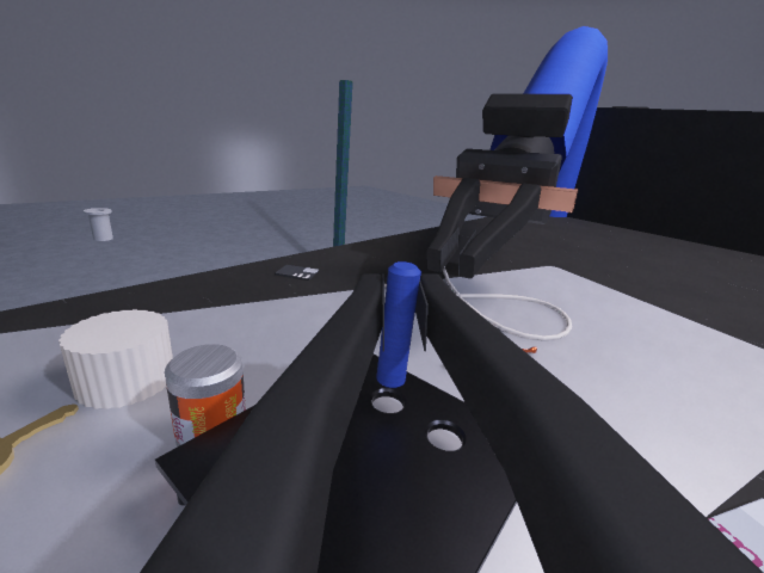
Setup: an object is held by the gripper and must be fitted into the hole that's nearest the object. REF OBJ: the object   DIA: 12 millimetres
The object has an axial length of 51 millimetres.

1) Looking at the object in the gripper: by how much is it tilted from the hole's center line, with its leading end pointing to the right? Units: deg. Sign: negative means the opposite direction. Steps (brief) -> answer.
Leading end at (390, 381)
50 mm back along its center line: (404, 268)
If it were straight, that would be at (403, 268)
The difference has a component of 1.4 px to the right
At about 2.74 px/mm, that's 1.4 / 2.74 = 0.5 mm
Its top leans asin(0.5 / 50) = 1° that way, so its leading end points to the left
=> -1
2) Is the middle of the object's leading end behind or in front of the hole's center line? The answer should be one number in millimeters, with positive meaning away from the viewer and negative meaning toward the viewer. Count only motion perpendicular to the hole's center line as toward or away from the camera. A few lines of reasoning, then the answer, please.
Leading end at (390, 381), hole at (388, 400)
Gap along the axis ≈ 9.6 mm
Pushed straight in, it lands at (388, 400)
Its miss has a component of 0.4 px toward the viewer
Scale that way ≈ 1.54 px/mm
Offset = 0.4 / 1.54 = 0.3 mm
=> -0.3
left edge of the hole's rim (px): (372, 398)
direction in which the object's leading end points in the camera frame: [-0.10, 0.92, 0.38]
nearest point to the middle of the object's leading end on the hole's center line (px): (390, 381)
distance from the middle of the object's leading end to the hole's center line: 0.3 mm
